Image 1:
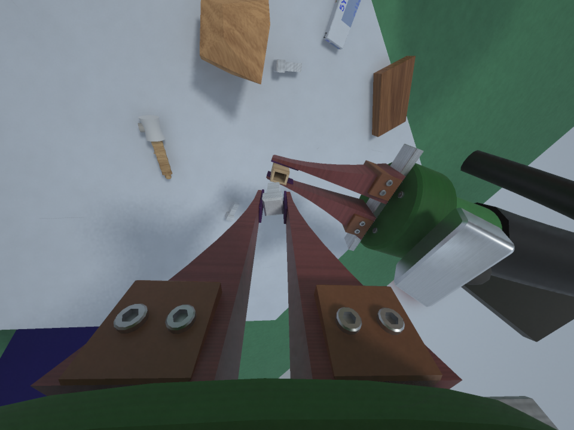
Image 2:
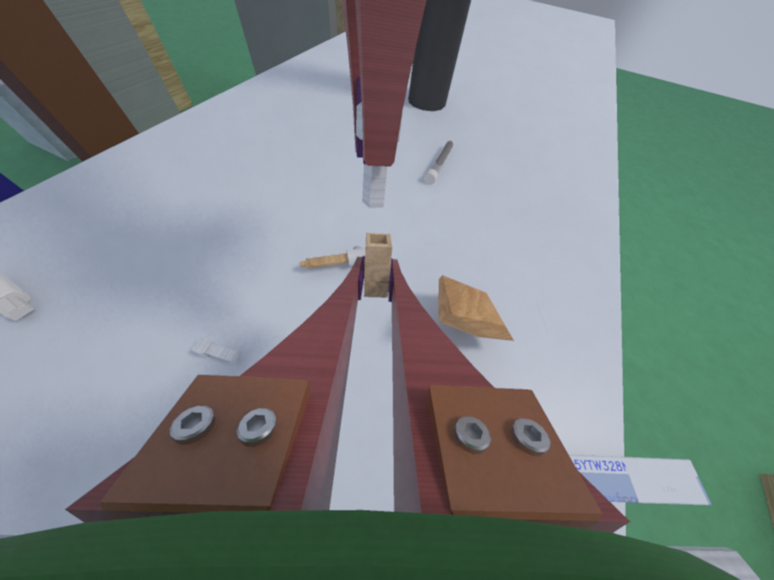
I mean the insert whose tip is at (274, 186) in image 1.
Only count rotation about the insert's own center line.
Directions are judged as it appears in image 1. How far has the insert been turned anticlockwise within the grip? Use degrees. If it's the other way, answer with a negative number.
+10
